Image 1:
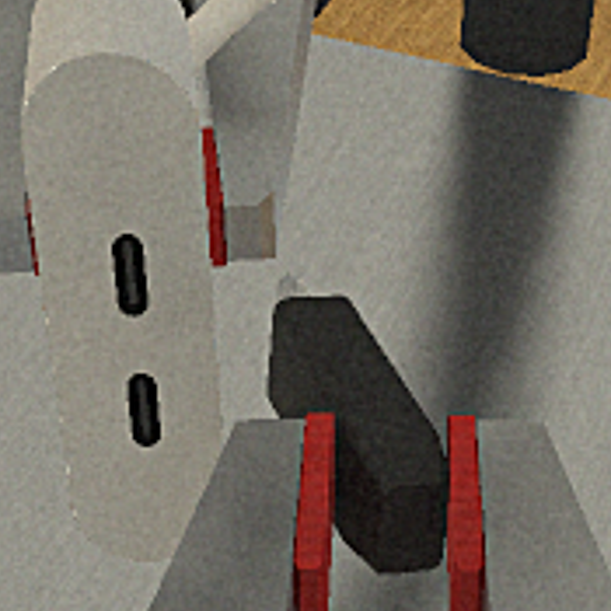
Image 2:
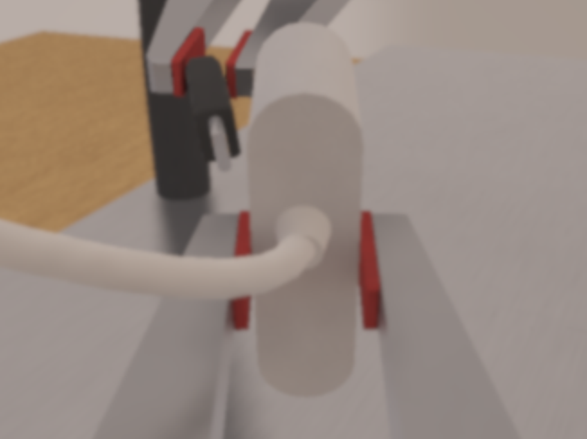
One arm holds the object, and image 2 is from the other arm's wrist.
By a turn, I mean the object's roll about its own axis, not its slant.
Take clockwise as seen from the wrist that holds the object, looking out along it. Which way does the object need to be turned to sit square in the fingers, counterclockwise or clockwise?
Counterclockwise

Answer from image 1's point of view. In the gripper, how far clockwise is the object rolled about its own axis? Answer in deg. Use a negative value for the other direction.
+7
